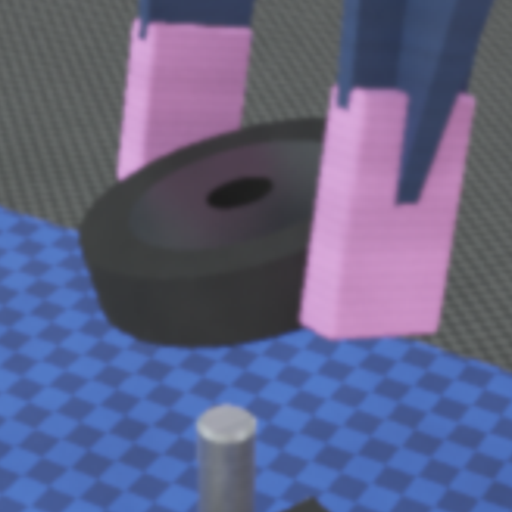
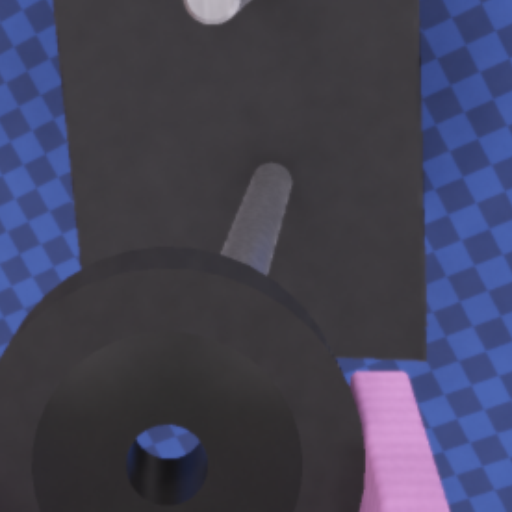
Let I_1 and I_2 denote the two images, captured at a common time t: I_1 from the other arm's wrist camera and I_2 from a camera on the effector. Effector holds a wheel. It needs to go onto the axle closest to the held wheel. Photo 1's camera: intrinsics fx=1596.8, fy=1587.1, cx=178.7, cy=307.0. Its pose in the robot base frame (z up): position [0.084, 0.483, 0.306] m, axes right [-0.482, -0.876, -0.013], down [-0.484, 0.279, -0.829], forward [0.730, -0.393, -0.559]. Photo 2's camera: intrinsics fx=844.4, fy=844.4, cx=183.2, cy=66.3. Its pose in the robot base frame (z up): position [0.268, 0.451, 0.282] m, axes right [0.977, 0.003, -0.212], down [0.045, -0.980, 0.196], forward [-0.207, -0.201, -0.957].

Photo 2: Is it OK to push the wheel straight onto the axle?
No. Swing the wheel's tail end 8° left and 13° away from the camera, pivoting on its leading end. Move the wheel 2.5 mm right and 4.1 mm towards the camera. Then slide it straight on.
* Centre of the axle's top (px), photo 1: [226, 420]
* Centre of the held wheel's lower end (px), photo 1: [259, 262]
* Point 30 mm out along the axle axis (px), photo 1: [227, 253]
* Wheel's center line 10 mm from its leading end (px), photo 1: [241, 200]
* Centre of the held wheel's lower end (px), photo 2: [168, 422]
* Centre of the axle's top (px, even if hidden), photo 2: [231, 299]
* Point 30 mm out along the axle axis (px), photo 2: [195, 407]
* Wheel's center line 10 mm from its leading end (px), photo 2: [167, 460]
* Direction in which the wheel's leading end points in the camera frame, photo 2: [0.00, -0.03, 1.00]
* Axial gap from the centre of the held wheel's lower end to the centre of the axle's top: 29.4 mm
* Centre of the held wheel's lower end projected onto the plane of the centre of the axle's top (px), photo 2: [209, 314]
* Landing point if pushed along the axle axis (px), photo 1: [256, 426]
